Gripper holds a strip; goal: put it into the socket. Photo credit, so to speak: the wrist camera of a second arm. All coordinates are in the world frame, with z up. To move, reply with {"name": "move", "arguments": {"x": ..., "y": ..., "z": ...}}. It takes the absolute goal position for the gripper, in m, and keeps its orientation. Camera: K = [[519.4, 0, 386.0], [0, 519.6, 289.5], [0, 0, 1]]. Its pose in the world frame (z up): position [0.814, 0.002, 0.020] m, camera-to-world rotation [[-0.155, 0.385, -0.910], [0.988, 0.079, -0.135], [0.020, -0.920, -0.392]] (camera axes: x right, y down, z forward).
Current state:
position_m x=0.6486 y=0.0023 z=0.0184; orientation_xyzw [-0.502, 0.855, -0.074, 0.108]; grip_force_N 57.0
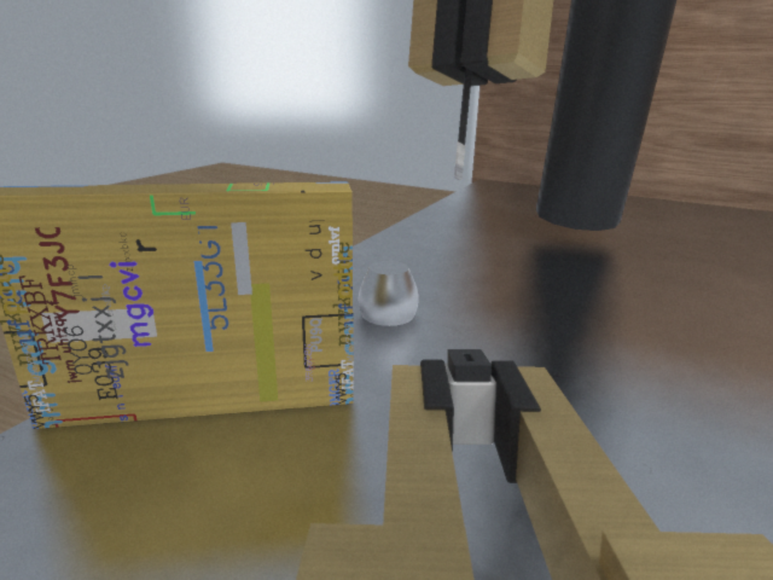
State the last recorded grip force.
57.0 N
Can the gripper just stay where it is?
{"name": "move", "arguments": {"x": 0.6486, "y": 0.0023, "z": 0.0184}}
